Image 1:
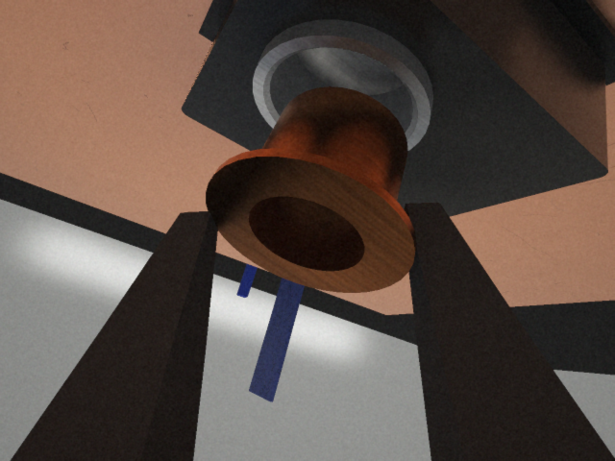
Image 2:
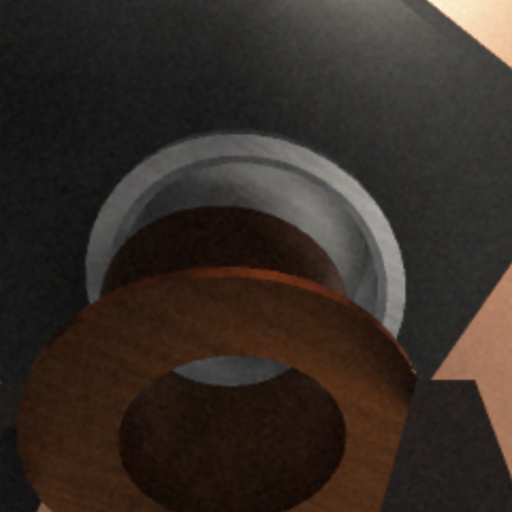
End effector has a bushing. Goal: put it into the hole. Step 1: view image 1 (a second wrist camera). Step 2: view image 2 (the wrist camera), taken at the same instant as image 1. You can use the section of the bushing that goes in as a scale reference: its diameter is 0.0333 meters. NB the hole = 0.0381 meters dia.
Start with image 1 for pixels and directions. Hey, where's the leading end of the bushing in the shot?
(340, 146)
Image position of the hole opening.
(337, 112)
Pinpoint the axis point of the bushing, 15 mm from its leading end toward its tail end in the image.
(323, 189)
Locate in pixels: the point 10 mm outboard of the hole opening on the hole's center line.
(329, 143)
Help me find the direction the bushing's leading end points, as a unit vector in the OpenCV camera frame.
[0.30, -0.78, 0.55]
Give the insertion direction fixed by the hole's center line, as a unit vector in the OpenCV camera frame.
[0.25, -0.90, 0.36]
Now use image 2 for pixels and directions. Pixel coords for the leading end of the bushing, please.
(230, 314)
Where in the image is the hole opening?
(254, 292)
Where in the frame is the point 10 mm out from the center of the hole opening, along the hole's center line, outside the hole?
(252, 313)
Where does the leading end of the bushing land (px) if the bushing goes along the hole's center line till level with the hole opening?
(233, 292)
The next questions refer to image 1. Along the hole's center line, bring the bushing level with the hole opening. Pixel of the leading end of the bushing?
(349, 114)
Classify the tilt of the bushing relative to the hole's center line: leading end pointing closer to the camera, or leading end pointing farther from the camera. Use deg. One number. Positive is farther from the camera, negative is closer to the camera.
+12
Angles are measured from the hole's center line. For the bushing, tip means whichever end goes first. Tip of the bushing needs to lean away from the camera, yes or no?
No
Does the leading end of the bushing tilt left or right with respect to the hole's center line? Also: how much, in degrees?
4 degrees right
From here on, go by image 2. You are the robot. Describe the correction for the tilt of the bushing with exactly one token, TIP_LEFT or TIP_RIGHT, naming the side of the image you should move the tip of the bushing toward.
TIP_RIGHT
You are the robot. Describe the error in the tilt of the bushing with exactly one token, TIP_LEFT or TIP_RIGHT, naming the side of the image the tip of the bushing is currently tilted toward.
TIP_LEFT
